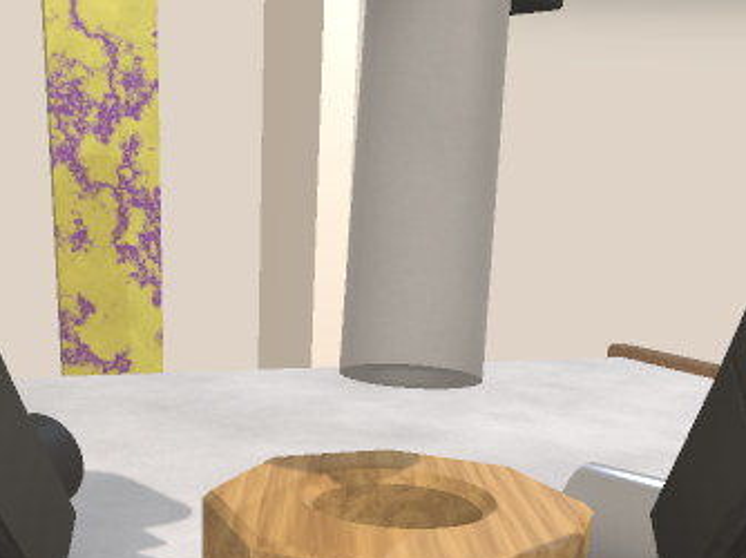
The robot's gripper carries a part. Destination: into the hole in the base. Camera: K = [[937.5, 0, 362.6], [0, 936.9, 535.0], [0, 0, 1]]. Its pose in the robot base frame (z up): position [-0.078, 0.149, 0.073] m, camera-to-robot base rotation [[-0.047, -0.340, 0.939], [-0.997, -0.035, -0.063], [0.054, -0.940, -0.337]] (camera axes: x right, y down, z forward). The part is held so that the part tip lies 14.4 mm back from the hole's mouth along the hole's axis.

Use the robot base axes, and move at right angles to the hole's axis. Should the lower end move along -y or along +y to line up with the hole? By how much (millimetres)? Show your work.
Move right ≈ -0.7 mm, along [-0.11, -0.99, 0.00]
Move to the far side ≈ -20.8 mm, along [0.99, -0.11, 0.00]
y: -0.7 × -0.99 + -20.8 × -0.11 = 3.0 mm
=> +y, 3.0 mm
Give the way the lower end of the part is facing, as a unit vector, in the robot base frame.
[-0.33, 0.04, -0.94]
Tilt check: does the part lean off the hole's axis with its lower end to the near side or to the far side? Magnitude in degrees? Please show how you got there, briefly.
If it were straight, the part would be seen about 80° from end-on
It's seen about 99° from end-on
Its top leans 99 - 80 = 19° to the far side, so its lower end points to the near side
=> near side, 19°
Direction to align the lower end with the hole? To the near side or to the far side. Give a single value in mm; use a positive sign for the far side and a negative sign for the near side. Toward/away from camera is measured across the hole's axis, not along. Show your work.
Lower end at (410,377), hole at (397,495)
Gap along the axis ≈ 14.4 mm
Pushed straight in, it lands at (404,460)
Its miss has a component of 35.5 px to the far side
Scale that way ≈ 1.7 px/mm
Offset = 35.5 / 1.7 = 20.9 mm
=> -20.9
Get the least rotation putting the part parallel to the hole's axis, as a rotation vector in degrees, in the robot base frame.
[-2, -19, 0]
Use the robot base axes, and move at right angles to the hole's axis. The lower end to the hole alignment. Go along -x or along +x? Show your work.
Move right ≈ -0.7 mm, along [-0.11, -0.99, 0.00]
Move to the far side ≈ -20.8 mm, along [0.99, -0.11, 0.00]
x: -0.7 × -0.11 + -20.8 × 0.99 = -20.5 mm
=> -x
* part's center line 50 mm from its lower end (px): (432,78)
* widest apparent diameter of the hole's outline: 171 px
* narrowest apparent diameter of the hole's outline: 51 px
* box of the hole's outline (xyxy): [312, 471, 483, 524]
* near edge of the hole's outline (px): (395,523)
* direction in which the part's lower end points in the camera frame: [-0.07, 1.00, 0.01]
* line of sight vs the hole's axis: 73°
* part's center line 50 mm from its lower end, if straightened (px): (434,43)
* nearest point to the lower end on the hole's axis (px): (404,401)
